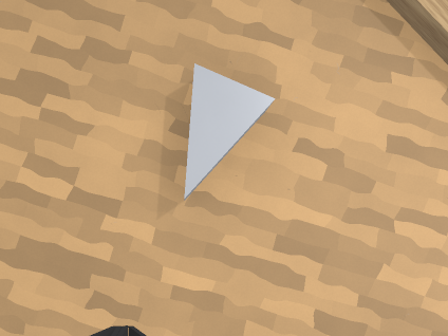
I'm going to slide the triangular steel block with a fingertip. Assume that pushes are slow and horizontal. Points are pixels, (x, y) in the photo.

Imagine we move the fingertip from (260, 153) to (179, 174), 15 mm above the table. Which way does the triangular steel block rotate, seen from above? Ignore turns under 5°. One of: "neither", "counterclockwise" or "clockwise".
clockwise
